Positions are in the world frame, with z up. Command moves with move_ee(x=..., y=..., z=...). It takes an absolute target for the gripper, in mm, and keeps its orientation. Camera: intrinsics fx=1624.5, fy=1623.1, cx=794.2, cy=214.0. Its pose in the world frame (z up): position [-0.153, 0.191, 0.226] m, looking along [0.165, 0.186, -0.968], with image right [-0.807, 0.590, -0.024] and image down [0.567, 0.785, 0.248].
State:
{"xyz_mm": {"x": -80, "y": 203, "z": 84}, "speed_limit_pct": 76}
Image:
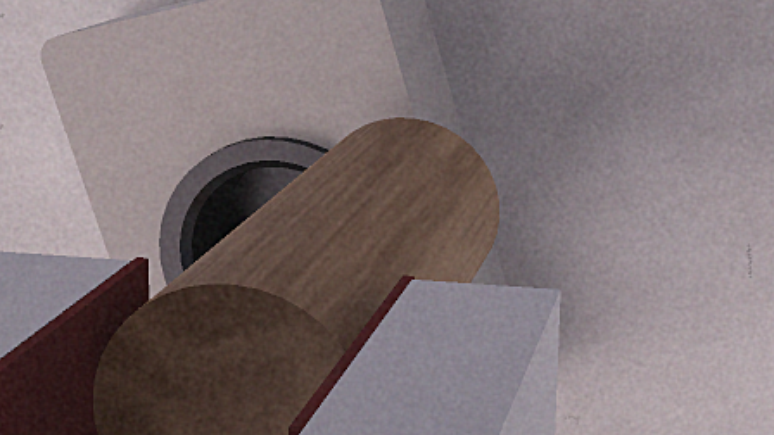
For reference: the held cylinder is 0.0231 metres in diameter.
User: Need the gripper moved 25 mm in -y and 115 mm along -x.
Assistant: move_ee(x=-195, y=178, z=84)
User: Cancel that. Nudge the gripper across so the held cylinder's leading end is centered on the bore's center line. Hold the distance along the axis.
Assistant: move_ee(x=-59, y=198, z=84)
